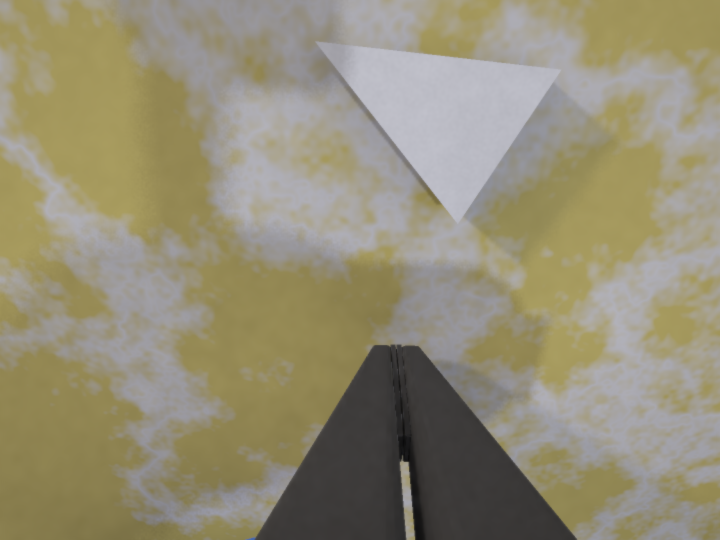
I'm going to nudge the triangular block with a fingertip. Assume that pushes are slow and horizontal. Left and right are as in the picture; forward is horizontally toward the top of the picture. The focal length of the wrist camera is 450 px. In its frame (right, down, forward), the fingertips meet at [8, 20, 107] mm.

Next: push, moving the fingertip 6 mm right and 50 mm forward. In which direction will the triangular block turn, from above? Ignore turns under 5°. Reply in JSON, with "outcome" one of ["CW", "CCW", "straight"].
{"outcome": "CCW"}

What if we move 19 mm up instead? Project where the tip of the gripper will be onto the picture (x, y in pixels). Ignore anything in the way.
[400, 414]

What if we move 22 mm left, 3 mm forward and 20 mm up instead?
[288, 403]

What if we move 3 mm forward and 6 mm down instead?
[394, 333]

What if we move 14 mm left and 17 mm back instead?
[338, 409]
